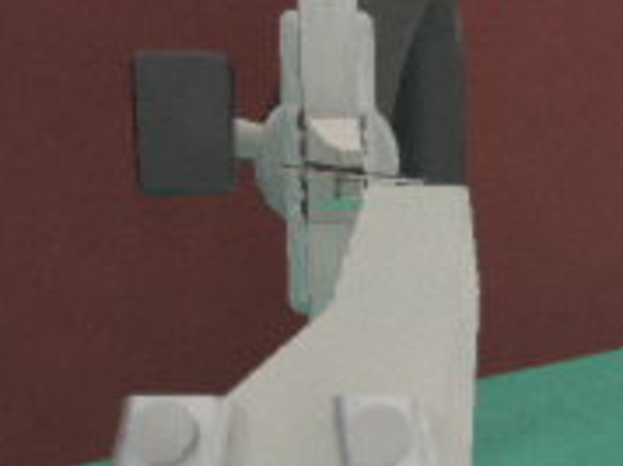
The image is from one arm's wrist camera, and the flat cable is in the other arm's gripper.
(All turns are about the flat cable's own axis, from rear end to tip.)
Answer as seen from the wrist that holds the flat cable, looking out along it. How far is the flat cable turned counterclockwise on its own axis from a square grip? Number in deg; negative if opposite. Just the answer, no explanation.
6
